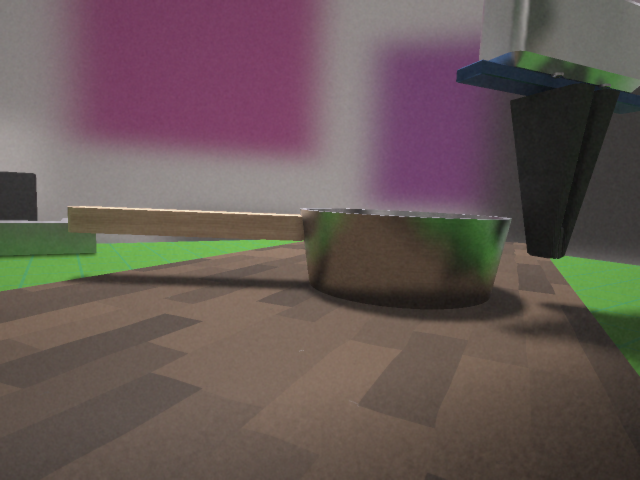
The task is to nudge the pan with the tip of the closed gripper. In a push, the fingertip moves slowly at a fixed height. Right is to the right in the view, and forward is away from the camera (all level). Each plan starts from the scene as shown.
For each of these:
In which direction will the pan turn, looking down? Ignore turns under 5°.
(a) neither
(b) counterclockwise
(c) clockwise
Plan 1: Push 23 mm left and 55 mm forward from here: b
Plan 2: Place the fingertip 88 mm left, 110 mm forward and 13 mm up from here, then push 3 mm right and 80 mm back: a
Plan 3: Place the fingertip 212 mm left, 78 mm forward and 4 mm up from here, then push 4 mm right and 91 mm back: b
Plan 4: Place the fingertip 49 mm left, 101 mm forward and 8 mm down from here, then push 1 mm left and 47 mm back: c
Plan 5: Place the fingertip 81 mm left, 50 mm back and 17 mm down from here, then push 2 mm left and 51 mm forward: a
